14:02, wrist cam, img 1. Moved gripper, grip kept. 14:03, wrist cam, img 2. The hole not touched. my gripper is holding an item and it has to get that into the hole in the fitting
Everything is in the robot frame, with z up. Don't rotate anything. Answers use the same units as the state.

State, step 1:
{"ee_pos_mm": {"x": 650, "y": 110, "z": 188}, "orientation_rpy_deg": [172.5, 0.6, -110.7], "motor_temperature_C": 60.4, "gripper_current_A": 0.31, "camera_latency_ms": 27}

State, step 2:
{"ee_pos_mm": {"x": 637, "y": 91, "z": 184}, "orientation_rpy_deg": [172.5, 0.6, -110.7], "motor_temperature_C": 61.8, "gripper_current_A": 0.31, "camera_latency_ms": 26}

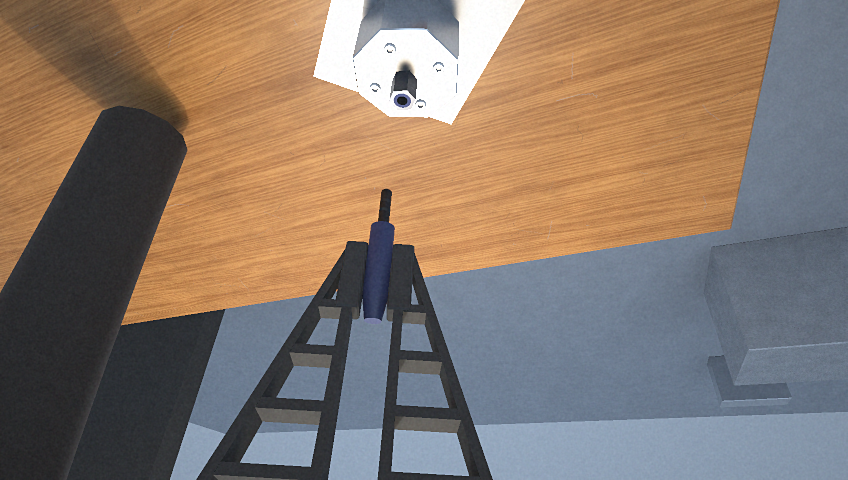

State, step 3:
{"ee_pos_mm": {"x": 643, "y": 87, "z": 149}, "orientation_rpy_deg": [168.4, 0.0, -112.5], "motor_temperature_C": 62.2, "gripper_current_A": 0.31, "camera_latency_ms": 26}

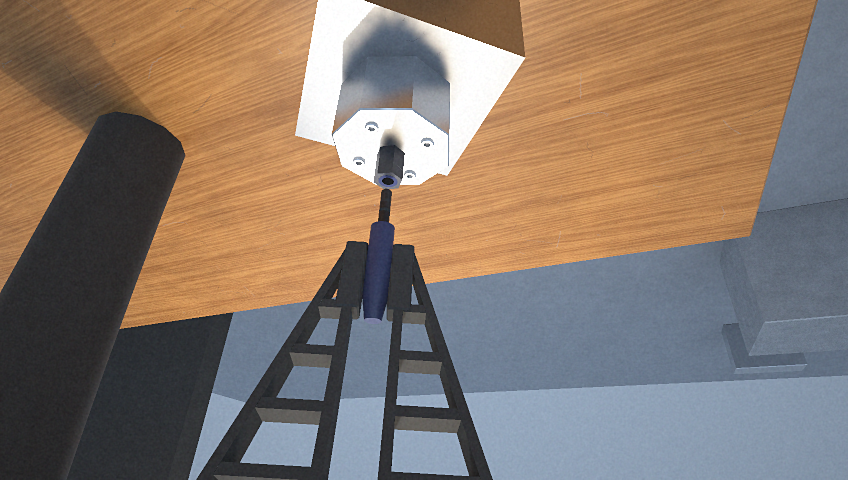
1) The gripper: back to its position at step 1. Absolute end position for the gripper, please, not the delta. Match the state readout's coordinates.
{"x": 650, "y": 110, "z": 188}

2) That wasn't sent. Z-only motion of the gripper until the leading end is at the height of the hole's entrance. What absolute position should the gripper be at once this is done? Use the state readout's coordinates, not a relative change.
{"x": 643, "y": 87, "z": 145}
